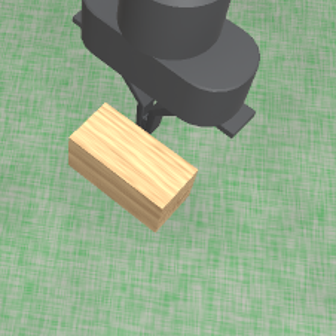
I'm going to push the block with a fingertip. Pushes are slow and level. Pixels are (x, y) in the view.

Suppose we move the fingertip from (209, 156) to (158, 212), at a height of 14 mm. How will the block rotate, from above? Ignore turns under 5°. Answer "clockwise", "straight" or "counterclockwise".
clockwise
